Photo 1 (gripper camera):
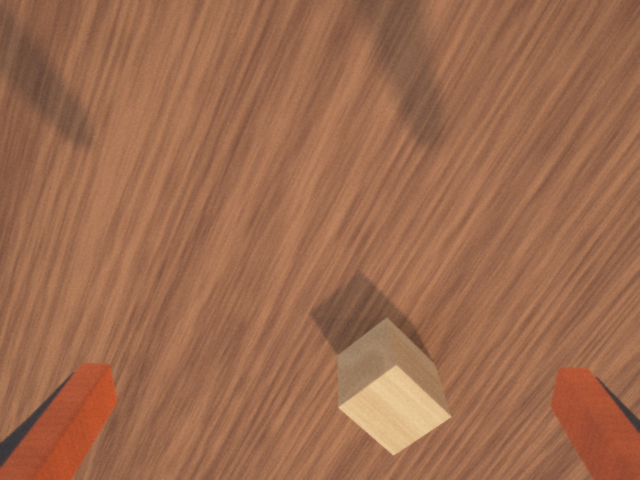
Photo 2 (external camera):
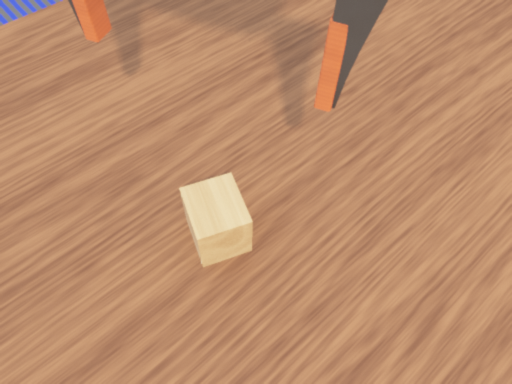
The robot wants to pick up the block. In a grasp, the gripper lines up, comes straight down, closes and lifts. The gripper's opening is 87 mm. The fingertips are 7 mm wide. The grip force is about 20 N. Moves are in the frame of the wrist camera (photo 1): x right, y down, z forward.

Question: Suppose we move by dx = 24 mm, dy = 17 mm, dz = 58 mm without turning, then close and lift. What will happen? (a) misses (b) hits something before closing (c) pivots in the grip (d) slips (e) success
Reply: e

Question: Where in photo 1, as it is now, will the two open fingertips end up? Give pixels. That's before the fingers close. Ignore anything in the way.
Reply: (265, 383) and (542, 385)

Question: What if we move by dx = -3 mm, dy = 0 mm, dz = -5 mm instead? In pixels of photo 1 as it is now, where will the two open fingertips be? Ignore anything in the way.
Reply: (86, 389) and (546, 394)

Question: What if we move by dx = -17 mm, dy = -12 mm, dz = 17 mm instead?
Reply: (72, 309) and (443, 311)

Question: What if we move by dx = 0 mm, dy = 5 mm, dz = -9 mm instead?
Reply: (94, 426) and (576, 432)
